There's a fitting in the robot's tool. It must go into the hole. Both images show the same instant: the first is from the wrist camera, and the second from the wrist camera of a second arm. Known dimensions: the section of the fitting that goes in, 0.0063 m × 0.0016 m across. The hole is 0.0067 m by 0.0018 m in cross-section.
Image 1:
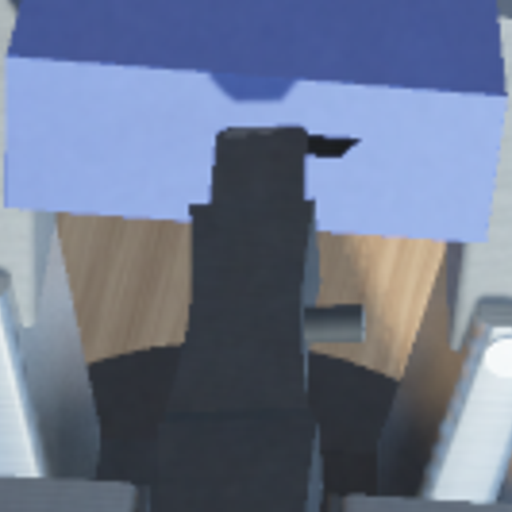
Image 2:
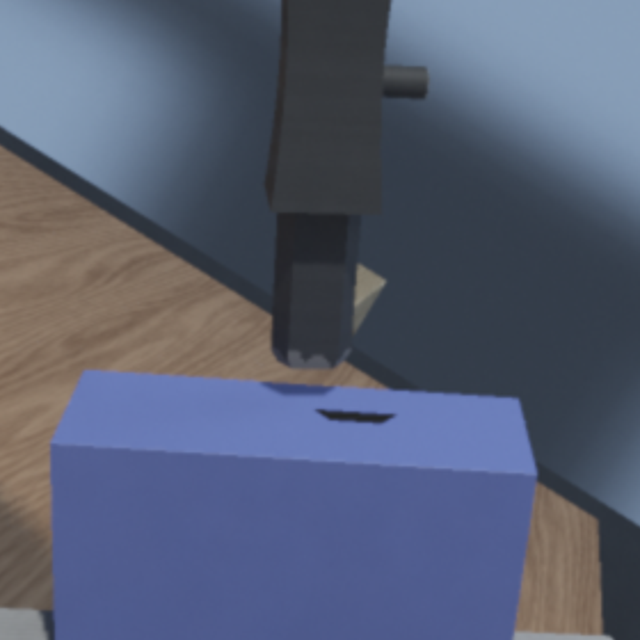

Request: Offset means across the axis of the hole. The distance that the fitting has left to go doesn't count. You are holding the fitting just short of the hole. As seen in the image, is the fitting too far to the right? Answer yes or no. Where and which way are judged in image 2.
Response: No
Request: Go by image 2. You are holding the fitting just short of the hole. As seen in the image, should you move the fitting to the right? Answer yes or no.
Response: Yes
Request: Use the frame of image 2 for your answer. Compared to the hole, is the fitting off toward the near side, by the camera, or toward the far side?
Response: Toward the far side, 2.4 mm.
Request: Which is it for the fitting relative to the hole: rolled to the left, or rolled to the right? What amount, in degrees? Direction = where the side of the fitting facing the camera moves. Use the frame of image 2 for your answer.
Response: right, 8 degrees
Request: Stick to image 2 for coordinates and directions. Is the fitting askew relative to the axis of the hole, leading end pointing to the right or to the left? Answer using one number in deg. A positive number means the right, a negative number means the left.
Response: 0
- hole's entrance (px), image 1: (314, 145)
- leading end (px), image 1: (263, 134)
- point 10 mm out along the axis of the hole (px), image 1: (311, 224)
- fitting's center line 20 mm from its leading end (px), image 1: (251, 305)
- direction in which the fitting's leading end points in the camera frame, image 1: [-0.03, -0.52, 0.85]
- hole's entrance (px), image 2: (355, 416)
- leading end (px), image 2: (311, 365)
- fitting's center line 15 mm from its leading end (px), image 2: (323, 177)
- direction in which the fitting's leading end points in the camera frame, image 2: [-0.08, 0.91, 0.41]
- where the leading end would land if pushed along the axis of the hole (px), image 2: (309, 400)
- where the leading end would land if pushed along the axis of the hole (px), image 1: (264, 112)
